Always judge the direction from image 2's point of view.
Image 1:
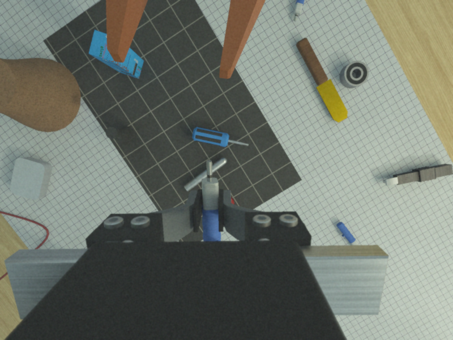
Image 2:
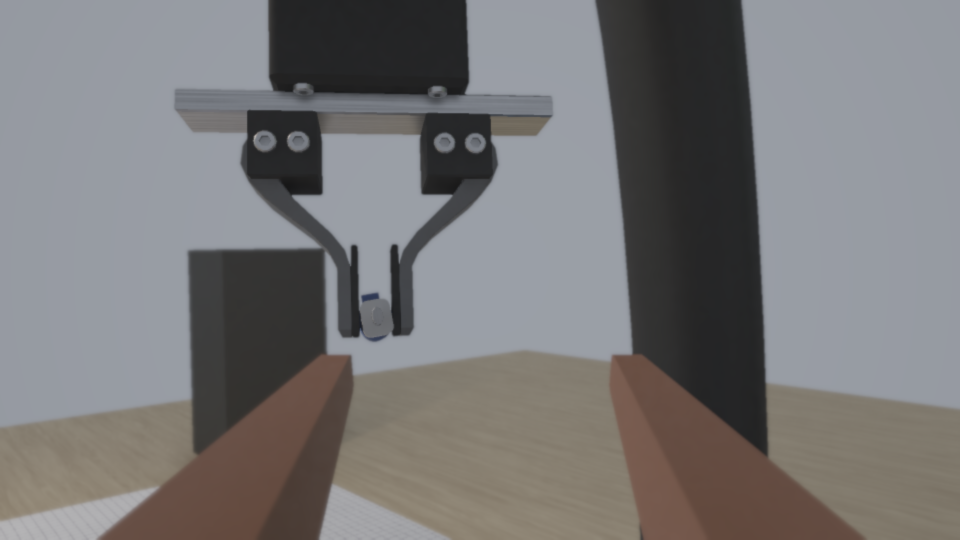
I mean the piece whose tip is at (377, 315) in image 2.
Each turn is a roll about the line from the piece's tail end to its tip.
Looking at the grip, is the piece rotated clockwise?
No
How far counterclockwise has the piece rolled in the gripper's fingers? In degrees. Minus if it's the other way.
9
